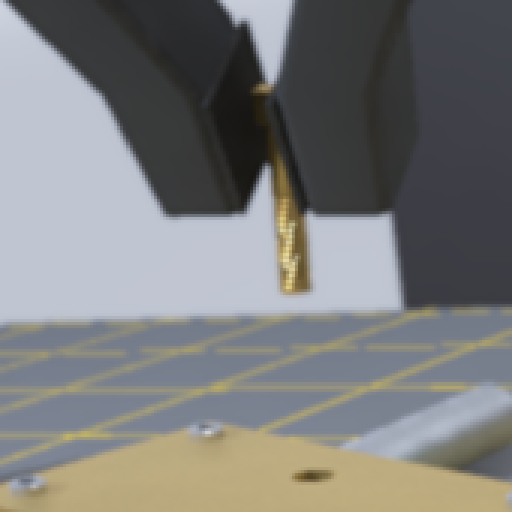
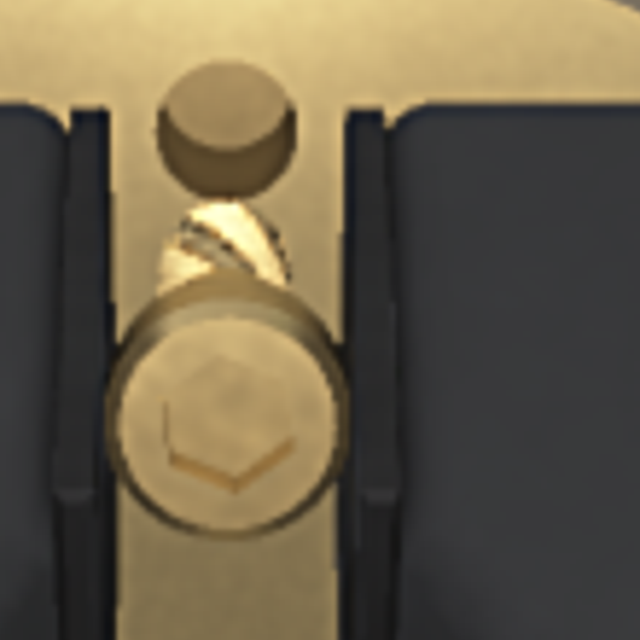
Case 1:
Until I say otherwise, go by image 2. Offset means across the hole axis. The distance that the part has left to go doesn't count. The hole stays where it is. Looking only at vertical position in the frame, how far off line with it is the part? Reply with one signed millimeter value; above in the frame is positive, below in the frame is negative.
-1 mm
